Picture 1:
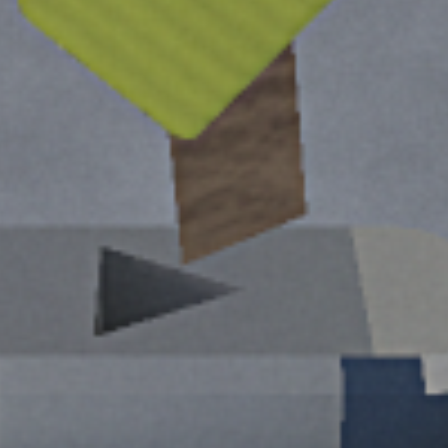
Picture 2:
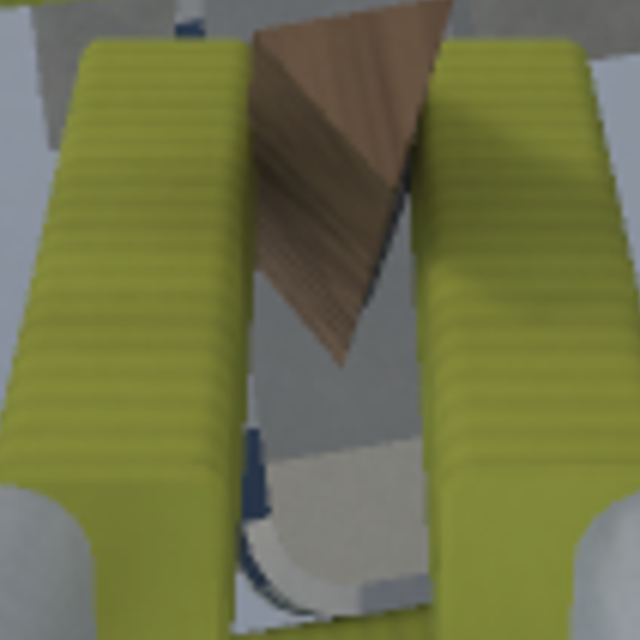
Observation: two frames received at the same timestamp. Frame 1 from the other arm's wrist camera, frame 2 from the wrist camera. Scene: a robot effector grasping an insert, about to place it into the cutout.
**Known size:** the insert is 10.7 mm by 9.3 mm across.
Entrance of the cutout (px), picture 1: x=146, y=289
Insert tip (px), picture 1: x=222, y=223
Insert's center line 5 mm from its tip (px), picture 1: x=216, y=161
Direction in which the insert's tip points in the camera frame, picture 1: [0.09, 0.94, 0.33]
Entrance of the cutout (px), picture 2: x=350, y=202
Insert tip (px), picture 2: x=324, y=275
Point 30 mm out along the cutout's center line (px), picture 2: x=386, y=123
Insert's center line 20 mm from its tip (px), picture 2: x=339, y=201
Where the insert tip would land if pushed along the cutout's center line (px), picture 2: x=317, y=289
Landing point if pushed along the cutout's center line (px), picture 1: x=221, y=313

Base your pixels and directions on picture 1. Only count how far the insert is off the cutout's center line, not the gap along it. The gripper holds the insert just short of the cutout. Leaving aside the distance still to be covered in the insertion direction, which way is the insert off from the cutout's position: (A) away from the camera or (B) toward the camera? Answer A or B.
B
